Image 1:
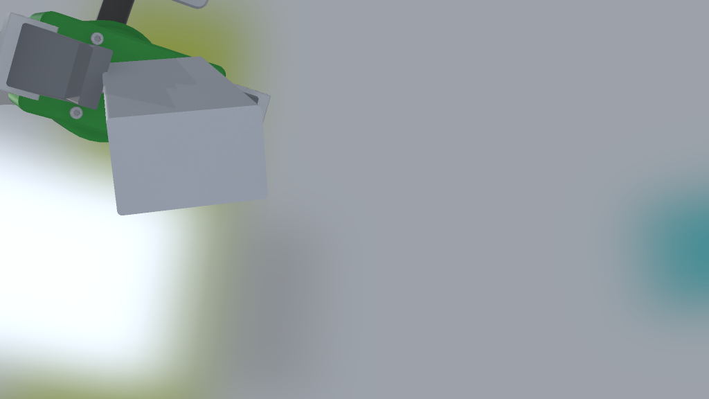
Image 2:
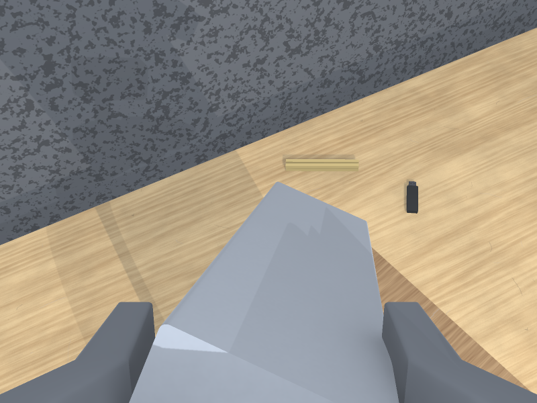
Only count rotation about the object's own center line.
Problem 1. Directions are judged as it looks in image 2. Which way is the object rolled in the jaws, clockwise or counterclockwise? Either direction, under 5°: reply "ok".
clockwise
